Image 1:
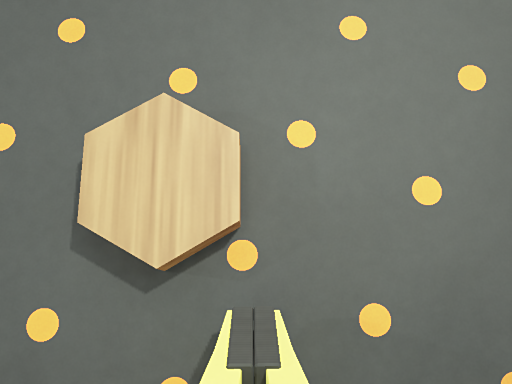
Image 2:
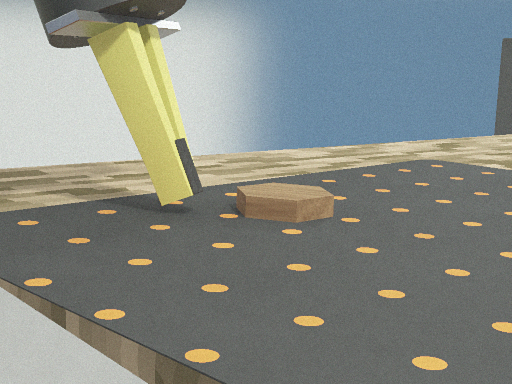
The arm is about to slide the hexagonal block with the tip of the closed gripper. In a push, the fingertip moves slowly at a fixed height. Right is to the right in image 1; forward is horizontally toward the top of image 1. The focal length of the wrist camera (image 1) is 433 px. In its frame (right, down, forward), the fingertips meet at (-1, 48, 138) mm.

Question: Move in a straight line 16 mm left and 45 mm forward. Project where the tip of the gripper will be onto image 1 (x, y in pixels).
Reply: (206, 202)

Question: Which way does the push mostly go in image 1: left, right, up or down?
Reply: up

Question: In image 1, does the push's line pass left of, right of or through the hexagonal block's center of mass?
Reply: Right of it

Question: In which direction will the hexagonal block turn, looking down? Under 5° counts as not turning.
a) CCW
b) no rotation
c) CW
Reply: a
